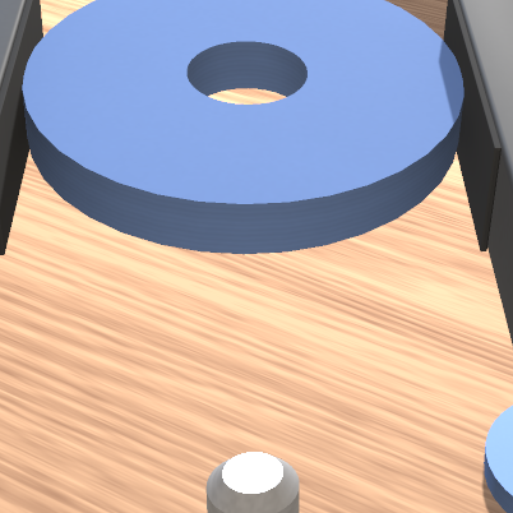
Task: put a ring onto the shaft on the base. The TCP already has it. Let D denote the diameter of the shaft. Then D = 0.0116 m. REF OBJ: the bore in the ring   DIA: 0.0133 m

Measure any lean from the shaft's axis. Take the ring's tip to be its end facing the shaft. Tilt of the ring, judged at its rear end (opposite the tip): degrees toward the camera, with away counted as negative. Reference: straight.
7.6°

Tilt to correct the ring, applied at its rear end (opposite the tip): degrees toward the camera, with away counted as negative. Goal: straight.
-7.6°

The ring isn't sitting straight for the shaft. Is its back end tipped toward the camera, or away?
Toward

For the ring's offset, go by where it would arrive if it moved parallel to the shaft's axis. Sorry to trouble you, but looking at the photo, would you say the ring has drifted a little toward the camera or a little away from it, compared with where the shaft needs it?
away
